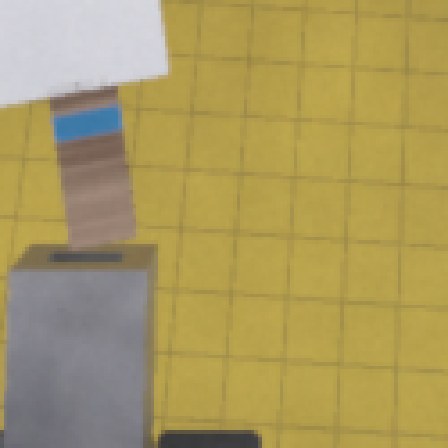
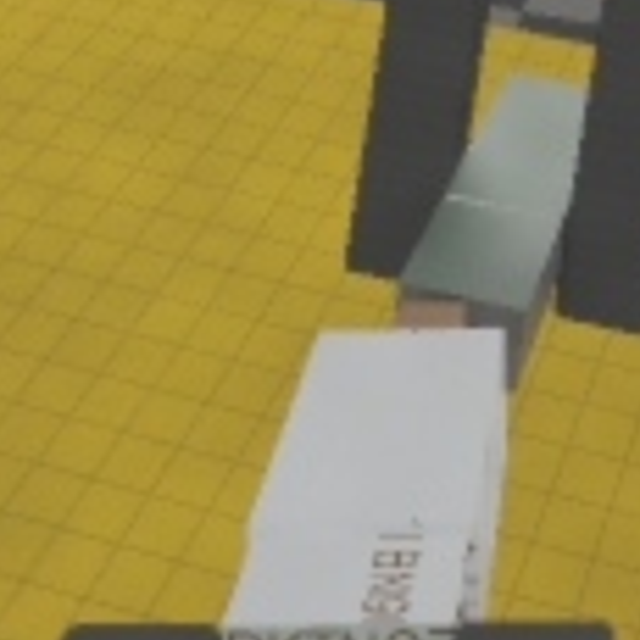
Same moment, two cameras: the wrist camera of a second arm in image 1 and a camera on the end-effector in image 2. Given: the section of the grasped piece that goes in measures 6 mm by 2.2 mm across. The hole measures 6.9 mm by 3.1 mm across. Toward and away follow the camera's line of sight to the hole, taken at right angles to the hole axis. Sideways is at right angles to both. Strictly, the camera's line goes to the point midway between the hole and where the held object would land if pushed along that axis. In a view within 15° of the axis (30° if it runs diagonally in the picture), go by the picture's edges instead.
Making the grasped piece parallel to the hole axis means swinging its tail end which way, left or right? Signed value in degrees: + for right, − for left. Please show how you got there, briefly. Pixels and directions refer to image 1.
Tip at (104, 239)
20 mm back along its center line: (73, 18)
If it were straight, that would be at (110, 11)
The difference has a component of 36.0 px left
At about 11.01 px/mm, that's 36.0 / 11.01 = 3.3 mm
Its tail end leans asin(3.3 / 20) = 9° that way, so its tip points right
Final answer: +9
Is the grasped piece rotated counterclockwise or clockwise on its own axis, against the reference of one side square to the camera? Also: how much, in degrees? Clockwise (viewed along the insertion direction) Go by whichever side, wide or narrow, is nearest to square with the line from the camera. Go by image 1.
3° clockwise
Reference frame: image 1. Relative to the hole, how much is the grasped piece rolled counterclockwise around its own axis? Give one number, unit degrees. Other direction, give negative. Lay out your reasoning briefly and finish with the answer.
Across its tip, its midline runs from (70, 247) to (137, 232)
Matched to the hole, that would run from (70, 244) to (137, 234)
So it's rolled about 9° counterclockwise
Final answer: +9
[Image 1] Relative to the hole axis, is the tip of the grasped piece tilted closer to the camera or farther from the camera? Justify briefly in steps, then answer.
If it were straight, the grasped piece would be seen about 76° from end-on
It's seen about 69° from end-on
Its tail end leans 76 - 69 = 7° closer to the camera, so its tip points farther from the camera
Final answer: Farther
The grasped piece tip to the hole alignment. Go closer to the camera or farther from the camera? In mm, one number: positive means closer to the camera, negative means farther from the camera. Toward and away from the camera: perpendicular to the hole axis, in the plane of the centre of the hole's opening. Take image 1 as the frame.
-3.6
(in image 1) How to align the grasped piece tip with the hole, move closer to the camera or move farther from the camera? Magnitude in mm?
3.6 mm farther
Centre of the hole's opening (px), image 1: (86, 257)
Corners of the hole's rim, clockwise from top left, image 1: (52, 252), (125, 252), (120, 261), (45, 261)
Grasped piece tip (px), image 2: (432, 314)
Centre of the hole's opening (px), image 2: (456, 337)
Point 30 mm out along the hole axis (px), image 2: (357, 557)
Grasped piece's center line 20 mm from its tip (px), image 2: (405, 424)
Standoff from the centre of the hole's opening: 2.3 mm
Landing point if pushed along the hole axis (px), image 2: (439, 300)
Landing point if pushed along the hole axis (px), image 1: (103, 267)
